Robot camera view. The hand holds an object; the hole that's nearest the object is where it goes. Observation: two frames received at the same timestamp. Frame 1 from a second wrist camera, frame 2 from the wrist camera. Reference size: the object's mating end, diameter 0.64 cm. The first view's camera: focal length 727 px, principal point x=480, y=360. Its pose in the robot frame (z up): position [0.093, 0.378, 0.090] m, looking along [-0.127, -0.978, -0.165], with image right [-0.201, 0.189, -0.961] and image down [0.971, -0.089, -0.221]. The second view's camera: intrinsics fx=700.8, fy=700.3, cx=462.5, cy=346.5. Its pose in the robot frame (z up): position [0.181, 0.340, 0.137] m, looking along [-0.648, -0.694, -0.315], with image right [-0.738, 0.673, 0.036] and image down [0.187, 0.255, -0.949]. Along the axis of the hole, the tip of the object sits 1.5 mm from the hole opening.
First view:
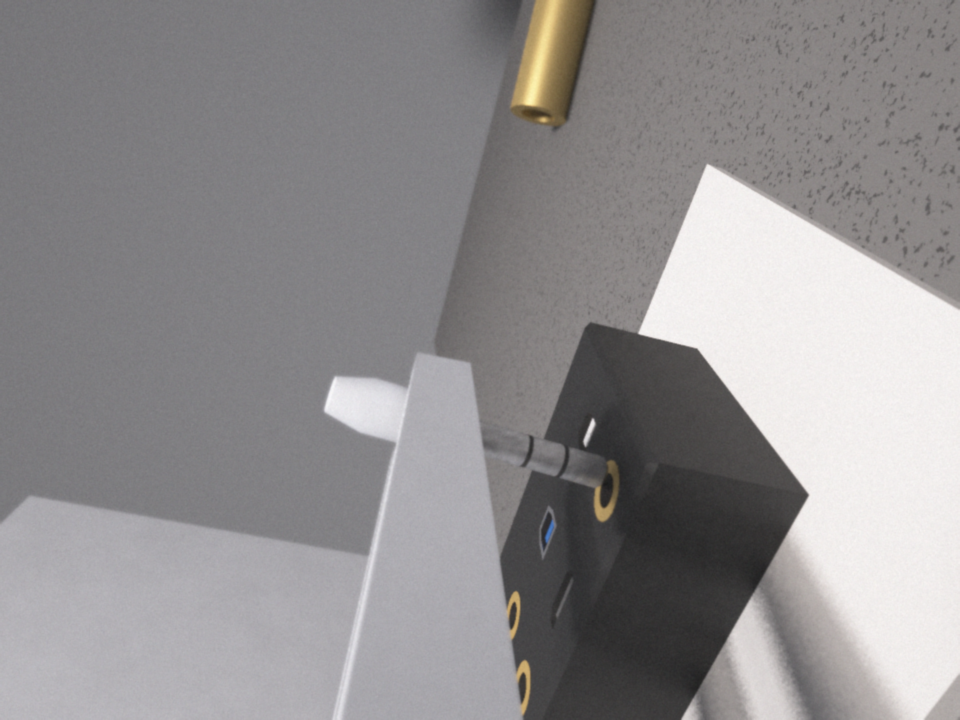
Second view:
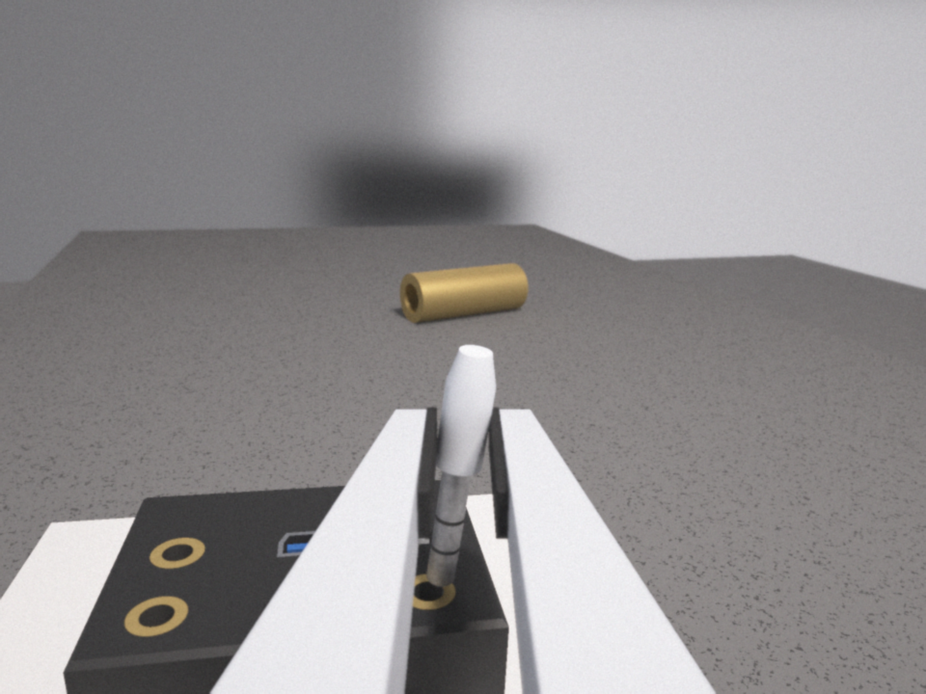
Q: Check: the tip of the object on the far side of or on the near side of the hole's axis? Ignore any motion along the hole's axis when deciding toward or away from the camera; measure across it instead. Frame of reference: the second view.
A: Far side
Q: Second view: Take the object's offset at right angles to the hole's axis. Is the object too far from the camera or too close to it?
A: Too far from the camera, by 1.9 mm.
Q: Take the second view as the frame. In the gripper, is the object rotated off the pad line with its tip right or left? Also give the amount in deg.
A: Left, 8°
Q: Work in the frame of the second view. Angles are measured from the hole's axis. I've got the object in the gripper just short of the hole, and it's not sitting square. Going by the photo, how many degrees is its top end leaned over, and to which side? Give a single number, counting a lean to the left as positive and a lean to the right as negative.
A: -6°
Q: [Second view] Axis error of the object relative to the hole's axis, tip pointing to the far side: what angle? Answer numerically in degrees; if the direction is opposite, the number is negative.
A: 1
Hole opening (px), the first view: x=606, y=490
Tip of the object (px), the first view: x=602, y=473
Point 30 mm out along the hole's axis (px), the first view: x=460, y=460
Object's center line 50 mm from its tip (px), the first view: x=360, y=402
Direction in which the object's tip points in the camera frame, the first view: [0.93, 0.29, 0.23]
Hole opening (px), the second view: x=428, y=591
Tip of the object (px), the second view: x=439, y=580
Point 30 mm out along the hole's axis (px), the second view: x=431, y=471
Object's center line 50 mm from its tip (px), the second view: x=472, y=376
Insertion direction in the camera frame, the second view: [-0.04, 0.95, 0.31]
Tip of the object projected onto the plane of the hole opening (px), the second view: x=439, y=586
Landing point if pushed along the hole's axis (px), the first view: x=609, y=474
